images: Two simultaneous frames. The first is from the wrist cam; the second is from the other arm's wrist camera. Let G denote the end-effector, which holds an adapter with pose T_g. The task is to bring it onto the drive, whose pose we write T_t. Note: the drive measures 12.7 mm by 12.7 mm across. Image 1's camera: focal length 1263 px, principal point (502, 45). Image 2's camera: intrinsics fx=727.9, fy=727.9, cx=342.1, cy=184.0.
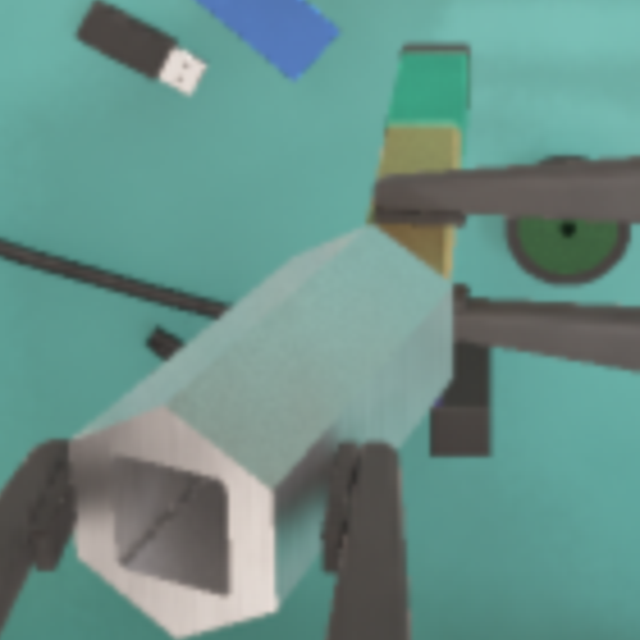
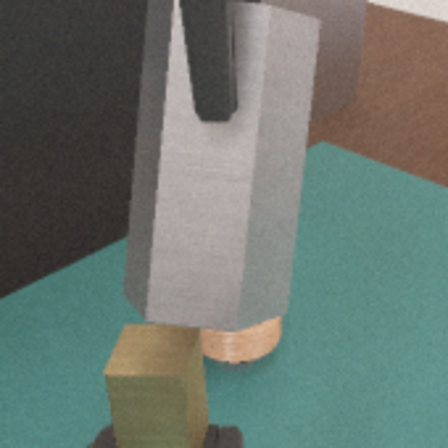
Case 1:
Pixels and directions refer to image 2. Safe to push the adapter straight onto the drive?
Not yet. Tilt the adapter's back end 11° left and 16° to the near side, pivoting on its leading end. Shift the adapter 8.6 mm left. Then guide it straight on.
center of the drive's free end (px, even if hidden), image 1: (395, 338)
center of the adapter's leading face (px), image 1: (373, 315)
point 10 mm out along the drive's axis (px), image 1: (388, 382)
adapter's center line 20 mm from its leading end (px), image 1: (300, 391)
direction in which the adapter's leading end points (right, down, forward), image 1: [0.33, -0.24, 0.91]
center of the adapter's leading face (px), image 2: (205, 305)
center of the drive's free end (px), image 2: (153, 348)
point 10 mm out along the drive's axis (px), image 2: (147, 296)
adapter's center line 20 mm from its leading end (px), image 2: (217, 181)
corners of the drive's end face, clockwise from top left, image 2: (125, 324), (200, 325), (185, 376), (102, 374)
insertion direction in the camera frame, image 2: [-0.01, 0.90, 0.44]
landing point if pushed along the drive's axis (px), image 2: (208, 342)
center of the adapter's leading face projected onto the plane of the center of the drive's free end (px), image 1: (379, 285)
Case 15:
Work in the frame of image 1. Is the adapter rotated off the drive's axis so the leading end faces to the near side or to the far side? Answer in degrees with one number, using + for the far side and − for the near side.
3
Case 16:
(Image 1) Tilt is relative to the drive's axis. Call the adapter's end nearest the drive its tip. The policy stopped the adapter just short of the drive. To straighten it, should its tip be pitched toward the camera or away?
Its tip should be pitched toward the camera.
